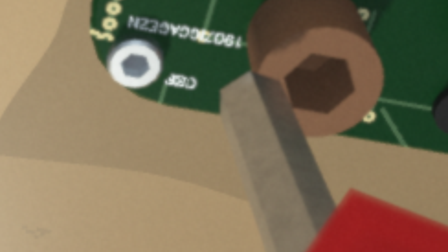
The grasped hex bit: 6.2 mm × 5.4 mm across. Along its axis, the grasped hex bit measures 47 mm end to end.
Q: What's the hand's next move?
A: Swing the grasped hex bit's back end 7 degrees to the left and 6 degrees nearer to the camera, pivoting on its leading end. Roll it 13 degrees anticlockwise, as seen from its back end. Move the grasped hex bit 6.5 mm to the right and 3.0 mm further from the camera. Then slide it straight in.
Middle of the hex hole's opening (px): (319, 84)
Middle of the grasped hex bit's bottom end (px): (249, 96)
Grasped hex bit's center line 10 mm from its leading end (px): (280, 175)
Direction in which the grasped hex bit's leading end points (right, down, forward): [-0.24, -0.46, 0.85]
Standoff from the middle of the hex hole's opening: 3.7 mm
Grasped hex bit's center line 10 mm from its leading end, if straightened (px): (262, 170)
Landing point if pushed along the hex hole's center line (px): (245, 74)
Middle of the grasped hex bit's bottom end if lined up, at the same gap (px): (326, 106)
